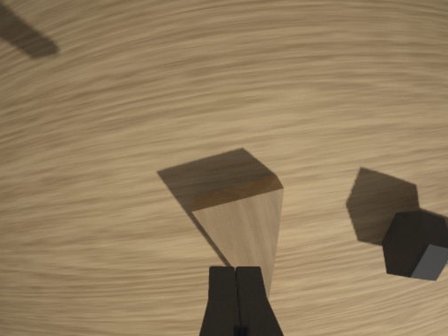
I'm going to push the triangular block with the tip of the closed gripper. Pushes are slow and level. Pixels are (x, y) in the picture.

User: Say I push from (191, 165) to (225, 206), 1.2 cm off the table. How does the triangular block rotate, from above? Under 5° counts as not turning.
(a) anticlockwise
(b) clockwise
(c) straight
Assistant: c
